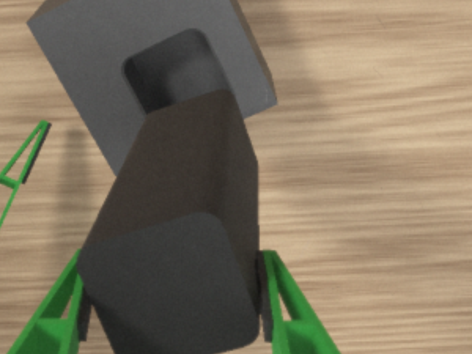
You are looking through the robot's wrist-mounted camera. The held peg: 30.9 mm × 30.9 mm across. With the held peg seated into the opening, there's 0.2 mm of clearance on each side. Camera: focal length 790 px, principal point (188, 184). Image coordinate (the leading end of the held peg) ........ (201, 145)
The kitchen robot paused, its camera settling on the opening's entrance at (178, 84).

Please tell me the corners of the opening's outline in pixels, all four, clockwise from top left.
(118, 64), (199, 26), (237, 104), (159, 139)
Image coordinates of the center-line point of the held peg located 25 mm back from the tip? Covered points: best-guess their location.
(195, 170)
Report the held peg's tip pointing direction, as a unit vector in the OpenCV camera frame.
[0.08, -0.34, 0.94]
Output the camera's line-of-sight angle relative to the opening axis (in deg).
18.7
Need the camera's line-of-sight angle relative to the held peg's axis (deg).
17.6
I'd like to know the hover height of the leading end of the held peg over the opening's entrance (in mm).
31.5
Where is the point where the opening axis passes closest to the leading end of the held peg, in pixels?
(174, 116)
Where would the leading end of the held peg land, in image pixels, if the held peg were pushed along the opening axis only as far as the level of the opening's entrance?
(202, 110)
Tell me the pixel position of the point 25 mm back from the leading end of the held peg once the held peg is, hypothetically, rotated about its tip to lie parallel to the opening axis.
(200, 178)
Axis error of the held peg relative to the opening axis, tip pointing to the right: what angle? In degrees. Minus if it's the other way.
3.3
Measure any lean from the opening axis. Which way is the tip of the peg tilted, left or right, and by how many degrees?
Right, 3.3 degrees
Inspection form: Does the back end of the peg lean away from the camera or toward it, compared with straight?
The back end leans 5.4° toward the camera.
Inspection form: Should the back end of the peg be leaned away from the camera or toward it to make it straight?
The back end should be leaned 5.4° away from the camera.
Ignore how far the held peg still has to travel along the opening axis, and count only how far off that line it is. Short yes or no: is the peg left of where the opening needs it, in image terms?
No
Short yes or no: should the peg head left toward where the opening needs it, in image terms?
Yes
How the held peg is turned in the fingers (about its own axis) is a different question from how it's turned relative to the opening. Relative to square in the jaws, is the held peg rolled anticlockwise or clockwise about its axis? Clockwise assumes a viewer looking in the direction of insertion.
Anticlockwise
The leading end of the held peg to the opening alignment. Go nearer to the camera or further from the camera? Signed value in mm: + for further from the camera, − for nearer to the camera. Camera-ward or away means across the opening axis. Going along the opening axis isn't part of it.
-9.0
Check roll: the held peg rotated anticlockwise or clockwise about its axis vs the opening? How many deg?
6.0° clockwise
